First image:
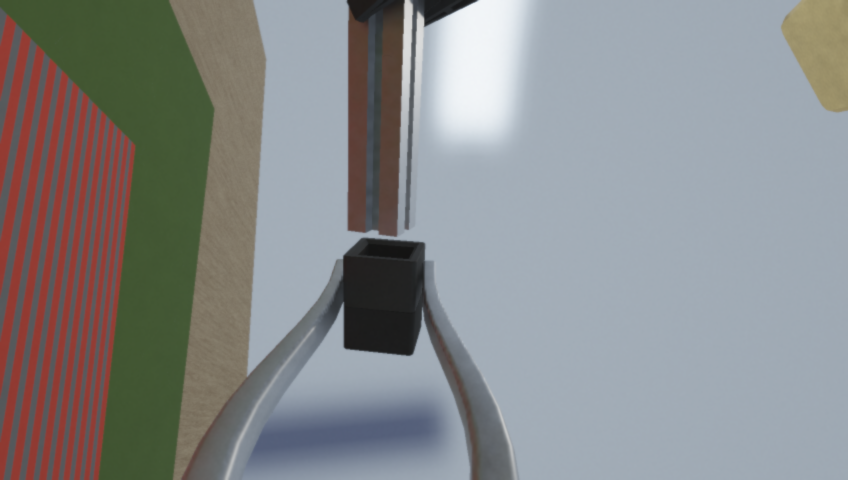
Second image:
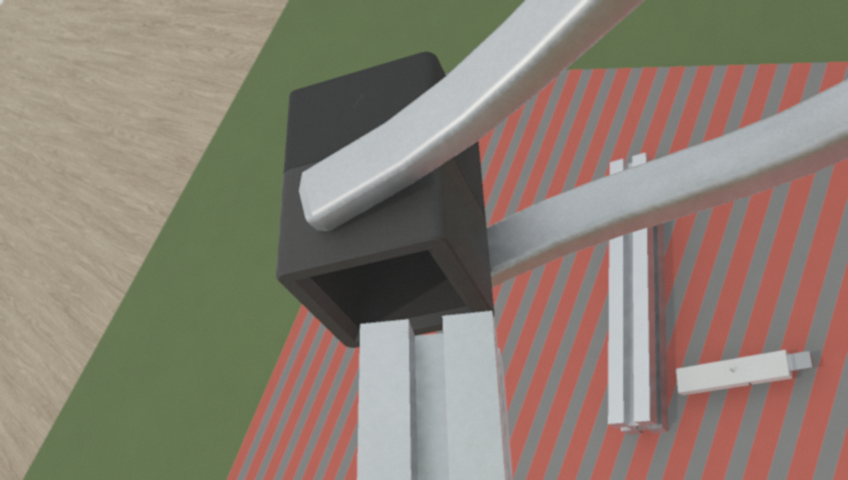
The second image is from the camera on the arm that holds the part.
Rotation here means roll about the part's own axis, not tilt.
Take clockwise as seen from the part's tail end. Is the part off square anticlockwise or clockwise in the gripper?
anticlockwise

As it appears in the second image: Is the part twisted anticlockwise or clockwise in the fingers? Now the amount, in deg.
anticlockwise, 8°

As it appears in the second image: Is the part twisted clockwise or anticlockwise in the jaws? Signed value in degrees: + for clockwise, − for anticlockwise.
-8
